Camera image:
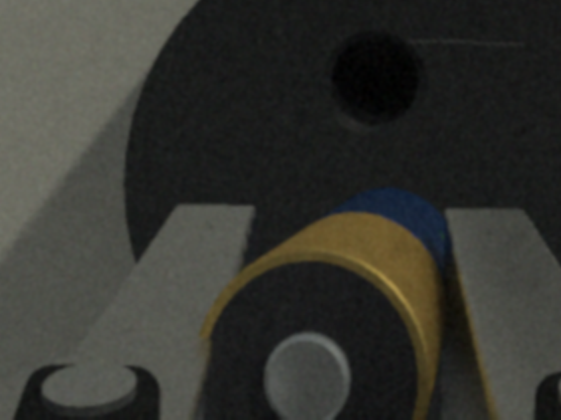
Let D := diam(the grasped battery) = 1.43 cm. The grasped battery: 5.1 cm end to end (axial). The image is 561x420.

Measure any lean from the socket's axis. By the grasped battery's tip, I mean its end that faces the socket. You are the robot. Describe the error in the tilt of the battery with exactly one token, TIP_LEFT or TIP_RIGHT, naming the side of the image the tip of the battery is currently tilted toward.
TIP_RIGHT

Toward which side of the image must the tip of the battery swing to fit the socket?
Left

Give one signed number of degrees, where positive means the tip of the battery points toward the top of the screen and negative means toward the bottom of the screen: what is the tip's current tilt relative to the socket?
-13

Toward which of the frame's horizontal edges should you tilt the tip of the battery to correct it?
Toward the top edge

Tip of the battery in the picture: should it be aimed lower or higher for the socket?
higher
